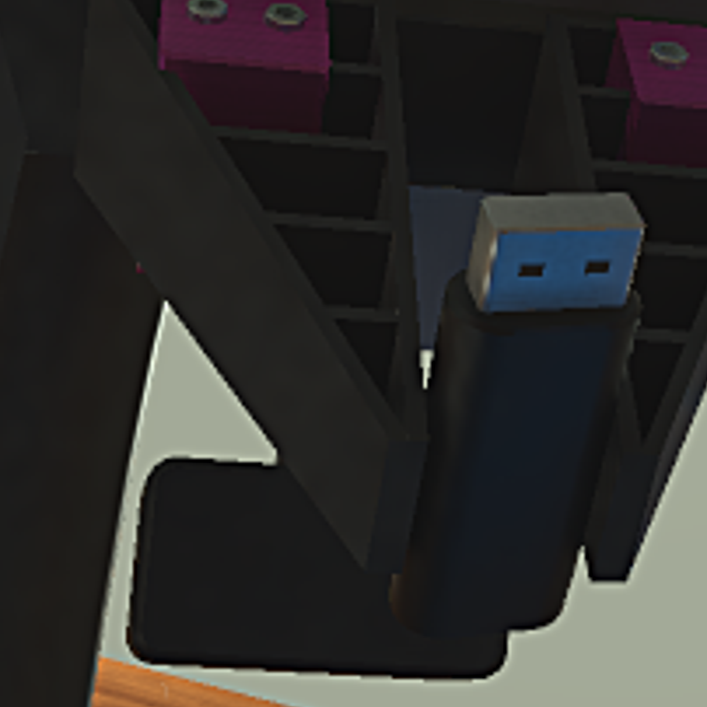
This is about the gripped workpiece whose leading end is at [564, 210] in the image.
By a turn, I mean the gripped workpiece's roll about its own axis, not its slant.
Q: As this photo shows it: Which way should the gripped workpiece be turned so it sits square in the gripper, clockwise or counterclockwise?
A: Clockwise
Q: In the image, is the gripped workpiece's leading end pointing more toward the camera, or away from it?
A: Toward
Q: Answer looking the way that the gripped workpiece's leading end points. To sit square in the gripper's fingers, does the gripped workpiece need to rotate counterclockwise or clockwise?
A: Counterclockwise
